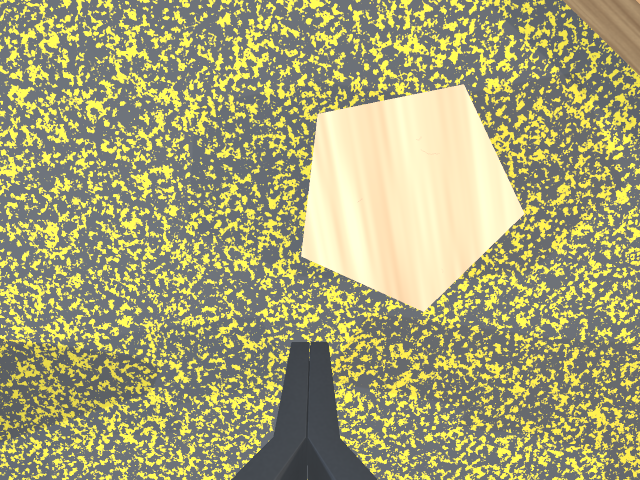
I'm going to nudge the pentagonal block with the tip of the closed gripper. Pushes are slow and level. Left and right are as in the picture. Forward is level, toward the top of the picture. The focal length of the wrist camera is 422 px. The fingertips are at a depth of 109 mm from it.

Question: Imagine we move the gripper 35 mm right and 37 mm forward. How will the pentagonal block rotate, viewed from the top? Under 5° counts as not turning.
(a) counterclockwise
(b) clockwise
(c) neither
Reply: a
